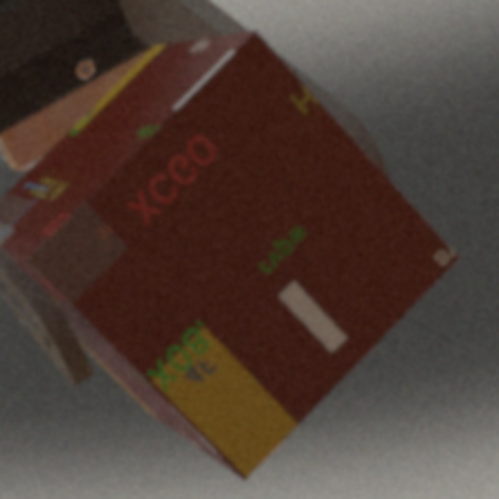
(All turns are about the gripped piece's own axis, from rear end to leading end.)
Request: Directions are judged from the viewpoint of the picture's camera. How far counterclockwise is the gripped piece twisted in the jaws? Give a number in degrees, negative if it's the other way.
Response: 15

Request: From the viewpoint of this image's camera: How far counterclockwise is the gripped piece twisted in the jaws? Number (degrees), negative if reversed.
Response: 15
